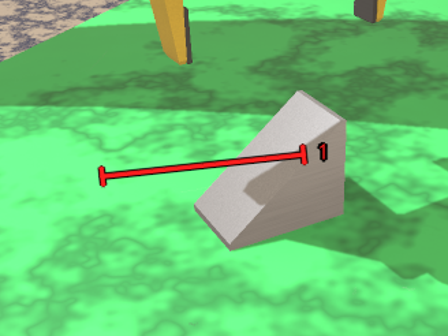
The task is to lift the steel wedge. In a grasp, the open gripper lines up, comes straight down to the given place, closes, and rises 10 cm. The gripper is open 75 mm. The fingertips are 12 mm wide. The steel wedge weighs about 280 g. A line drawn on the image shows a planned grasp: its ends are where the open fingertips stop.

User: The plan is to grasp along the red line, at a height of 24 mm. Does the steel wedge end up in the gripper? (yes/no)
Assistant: no
